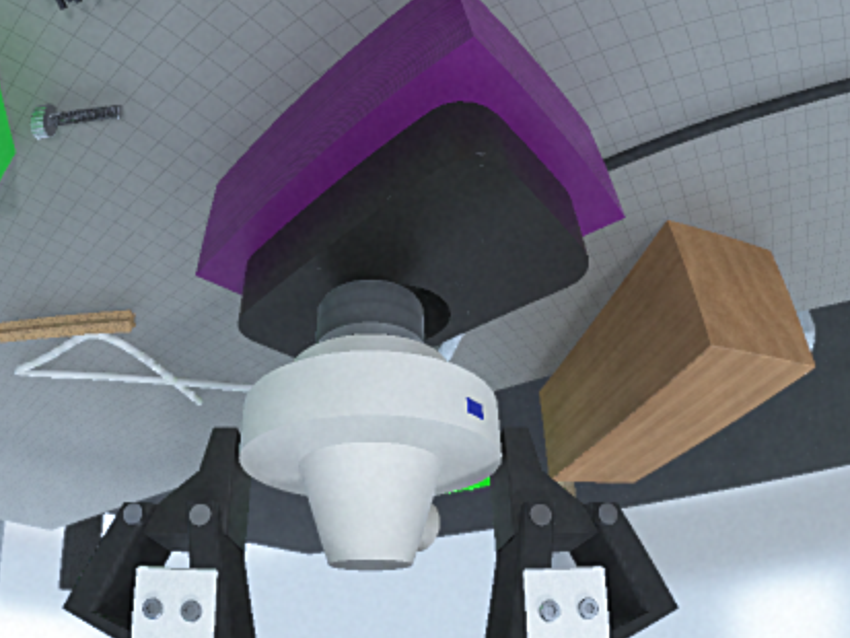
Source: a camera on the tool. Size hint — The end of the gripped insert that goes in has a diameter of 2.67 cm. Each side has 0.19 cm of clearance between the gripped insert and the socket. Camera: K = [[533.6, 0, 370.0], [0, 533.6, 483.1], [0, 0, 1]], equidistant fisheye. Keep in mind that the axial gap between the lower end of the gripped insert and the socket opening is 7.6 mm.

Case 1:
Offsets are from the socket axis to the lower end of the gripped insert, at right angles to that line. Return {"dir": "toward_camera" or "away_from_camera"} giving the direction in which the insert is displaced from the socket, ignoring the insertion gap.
{"dir": "toward_camera"}
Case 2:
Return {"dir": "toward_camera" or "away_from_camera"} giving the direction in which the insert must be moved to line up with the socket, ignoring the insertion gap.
{"dir": "away_from_camera"}
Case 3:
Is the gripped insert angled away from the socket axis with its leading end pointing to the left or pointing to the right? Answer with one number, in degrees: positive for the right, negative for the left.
0
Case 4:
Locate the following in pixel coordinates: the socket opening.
[397, 317]
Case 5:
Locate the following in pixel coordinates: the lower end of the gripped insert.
[370, 310]
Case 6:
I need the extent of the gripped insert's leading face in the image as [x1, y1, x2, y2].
[320, 279, 420, 336]
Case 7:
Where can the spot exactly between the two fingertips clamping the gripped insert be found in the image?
[370, 443]
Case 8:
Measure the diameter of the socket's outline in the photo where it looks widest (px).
107
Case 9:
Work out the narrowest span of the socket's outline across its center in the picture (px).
59
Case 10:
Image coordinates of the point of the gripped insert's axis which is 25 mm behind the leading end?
[370, 397]
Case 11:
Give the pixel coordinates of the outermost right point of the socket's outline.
[450, 317]
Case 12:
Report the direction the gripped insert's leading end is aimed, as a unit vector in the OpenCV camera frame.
[0.00, -0.96, 0.29]
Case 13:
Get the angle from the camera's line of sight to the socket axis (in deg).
56
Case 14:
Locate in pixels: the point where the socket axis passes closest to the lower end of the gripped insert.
[397, 339]
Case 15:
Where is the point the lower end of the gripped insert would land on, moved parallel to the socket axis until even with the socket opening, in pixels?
[370, 286]
